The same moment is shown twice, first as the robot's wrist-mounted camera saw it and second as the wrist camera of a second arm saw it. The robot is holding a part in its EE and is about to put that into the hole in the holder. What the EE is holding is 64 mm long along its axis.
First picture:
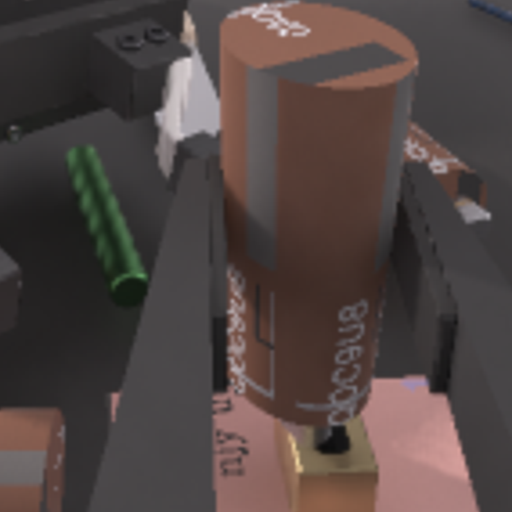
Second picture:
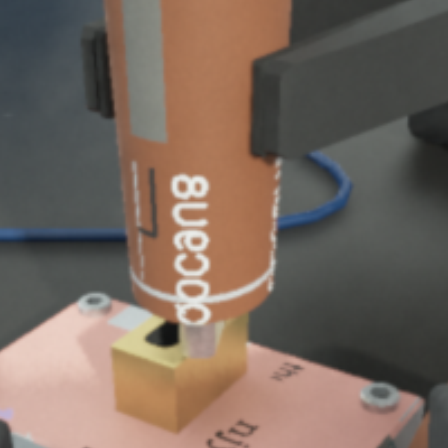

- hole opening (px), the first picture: (325, 419)
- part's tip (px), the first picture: (293, 415)
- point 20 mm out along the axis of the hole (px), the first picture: (332, 315)
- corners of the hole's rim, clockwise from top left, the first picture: (298, 387), (333, 385), (353, 453), (315, 455)
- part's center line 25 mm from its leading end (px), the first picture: (301, 284)
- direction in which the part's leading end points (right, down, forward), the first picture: [0.00, 0.92, 0.40]
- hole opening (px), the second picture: (181, 324)
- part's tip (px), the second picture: (203, 334)
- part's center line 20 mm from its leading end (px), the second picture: (201, 213)
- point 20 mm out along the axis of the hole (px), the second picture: (177, 205)
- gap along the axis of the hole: 0.2 mm
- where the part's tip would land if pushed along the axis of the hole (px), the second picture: (203, 335)
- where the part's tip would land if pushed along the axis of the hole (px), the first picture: (293, 416)

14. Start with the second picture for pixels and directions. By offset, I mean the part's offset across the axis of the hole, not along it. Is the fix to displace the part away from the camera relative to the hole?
Yes

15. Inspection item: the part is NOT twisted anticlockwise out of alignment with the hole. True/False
False

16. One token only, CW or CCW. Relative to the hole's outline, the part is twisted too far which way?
CCW

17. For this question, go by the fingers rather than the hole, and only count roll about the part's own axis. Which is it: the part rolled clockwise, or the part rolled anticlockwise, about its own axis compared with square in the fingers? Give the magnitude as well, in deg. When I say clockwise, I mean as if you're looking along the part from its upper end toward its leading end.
anticlockwise, 29°

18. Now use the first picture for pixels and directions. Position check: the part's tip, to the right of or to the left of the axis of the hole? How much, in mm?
left, 5.0 mm

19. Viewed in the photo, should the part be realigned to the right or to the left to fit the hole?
Right
